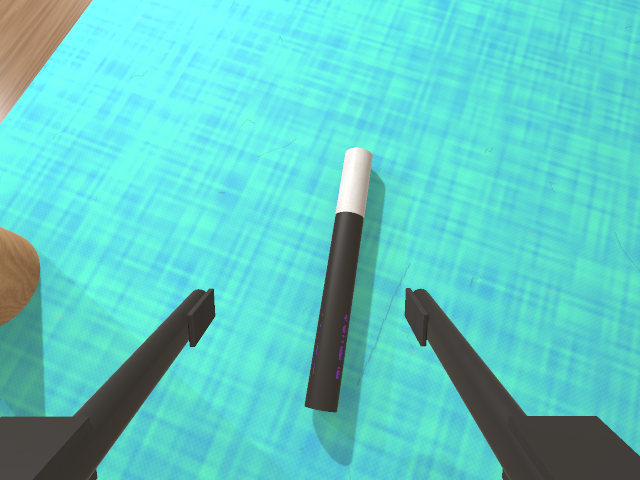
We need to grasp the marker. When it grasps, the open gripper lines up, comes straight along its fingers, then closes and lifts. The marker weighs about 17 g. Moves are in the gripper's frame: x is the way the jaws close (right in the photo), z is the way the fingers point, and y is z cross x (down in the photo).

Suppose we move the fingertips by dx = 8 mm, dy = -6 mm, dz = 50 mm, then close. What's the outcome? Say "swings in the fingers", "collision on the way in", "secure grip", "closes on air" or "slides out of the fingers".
secure grip

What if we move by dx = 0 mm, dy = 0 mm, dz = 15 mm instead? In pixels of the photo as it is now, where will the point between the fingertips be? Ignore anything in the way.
(310, 290)

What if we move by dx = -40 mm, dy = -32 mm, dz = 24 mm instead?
(222, 217)

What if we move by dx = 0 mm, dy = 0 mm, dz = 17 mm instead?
(310, 288)

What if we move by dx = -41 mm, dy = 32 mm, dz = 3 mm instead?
(217, 370)
